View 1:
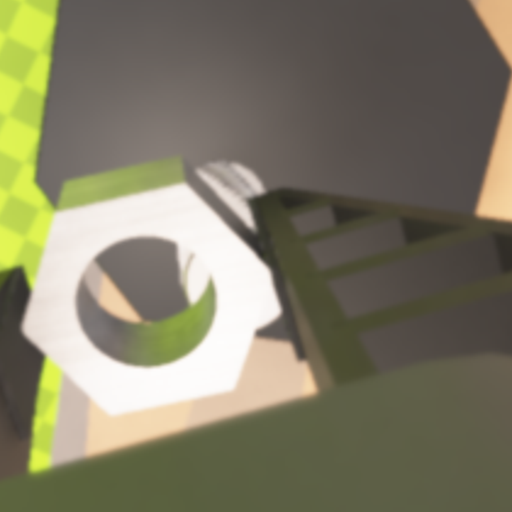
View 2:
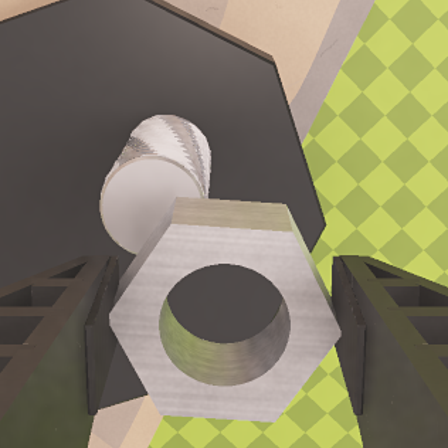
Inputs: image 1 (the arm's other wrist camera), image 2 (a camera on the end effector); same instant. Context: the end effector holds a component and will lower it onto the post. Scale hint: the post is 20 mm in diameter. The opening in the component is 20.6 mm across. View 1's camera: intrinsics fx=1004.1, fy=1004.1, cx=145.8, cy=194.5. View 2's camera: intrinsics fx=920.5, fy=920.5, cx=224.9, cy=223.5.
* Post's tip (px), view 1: [240, 281]
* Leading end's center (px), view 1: [146, 262]
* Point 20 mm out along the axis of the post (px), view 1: [252, 328]
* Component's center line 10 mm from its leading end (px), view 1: [146, 285]
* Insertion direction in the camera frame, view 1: [0.00, -0.28, 0.96]
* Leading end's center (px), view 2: [224, 288]
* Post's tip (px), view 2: [152, 208]
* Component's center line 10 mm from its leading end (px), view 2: [224, 309]
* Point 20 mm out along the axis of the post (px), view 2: [142, 240]
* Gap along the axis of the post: 10.7 mm
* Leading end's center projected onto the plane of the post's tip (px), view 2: [225, 269]
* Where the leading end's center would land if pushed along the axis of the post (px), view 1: [146, 241]
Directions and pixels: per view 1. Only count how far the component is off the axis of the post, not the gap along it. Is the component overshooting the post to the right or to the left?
left
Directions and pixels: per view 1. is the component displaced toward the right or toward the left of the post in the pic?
toward the left
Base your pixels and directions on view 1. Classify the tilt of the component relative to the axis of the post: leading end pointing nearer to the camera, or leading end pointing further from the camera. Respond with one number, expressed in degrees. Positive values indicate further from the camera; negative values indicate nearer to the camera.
0
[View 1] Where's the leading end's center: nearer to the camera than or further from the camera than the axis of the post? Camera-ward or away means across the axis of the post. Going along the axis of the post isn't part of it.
Nearer
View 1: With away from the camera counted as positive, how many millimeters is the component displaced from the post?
-9.5 mm
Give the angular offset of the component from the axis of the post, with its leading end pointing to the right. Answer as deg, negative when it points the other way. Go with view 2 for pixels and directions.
0
